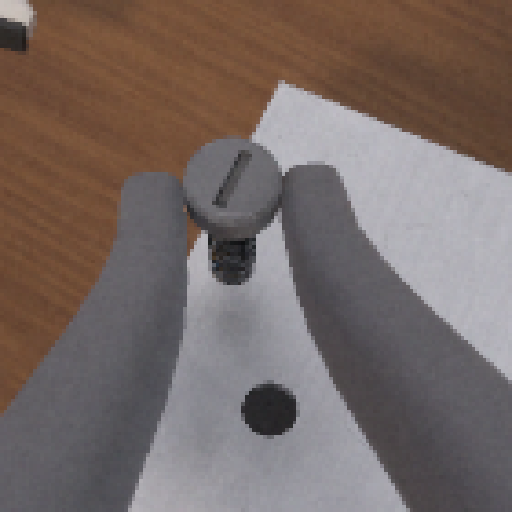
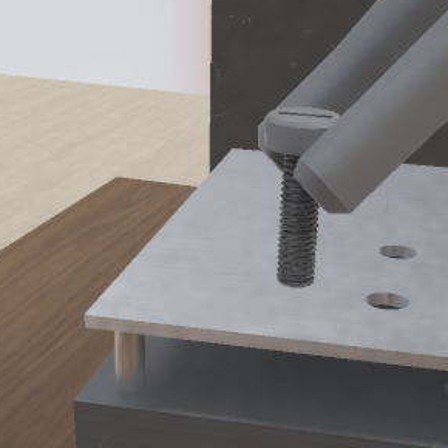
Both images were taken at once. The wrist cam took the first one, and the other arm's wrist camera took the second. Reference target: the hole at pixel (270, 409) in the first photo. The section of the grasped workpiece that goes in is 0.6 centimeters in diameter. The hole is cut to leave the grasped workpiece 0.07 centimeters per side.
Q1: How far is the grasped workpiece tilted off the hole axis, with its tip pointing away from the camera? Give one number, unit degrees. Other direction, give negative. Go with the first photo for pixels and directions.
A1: 0
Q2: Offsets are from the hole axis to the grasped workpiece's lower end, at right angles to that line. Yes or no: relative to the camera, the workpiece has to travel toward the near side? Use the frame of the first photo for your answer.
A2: Yes
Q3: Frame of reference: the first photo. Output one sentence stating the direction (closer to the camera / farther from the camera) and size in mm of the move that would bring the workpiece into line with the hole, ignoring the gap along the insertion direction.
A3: Move it 17.5 mm closer to the camera.
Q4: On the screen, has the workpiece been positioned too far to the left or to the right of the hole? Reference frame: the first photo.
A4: It has been positioned too far to the left.
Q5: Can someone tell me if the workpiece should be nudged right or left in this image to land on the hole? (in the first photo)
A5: It should be nudged right.
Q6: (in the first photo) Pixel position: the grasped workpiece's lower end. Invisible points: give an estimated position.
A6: (232, 266)
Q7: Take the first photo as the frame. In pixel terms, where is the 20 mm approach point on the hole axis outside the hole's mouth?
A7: (275, 360)
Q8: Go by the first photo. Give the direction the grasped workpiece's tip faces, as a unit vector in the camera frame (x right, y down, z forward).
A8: [0.03, 0.48, 0.88]
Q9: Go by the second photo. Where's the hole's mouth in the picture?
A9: (386, 301)
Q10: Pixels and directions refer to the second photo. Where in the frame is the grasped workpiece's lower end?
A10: (295, 281)
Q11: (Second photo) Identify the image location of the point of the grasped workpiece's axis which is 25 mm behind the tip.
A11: (305, 117)
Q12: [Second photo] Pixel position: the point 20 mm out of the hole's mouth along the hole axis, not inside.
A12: (399, 182)
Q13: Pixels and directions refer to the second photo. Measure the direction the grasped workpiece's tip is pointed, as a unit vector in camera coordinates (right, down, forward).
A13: [-0.04, 0.87, 0.49]
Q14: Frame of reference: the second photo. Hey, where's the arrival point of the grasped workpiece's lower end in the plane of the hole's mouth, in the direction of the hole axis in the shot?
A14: (292, 319)
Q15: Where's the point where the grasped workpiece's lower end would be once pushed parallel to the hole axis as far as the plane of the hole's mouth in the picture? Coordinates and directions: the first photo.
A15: (232, 284)
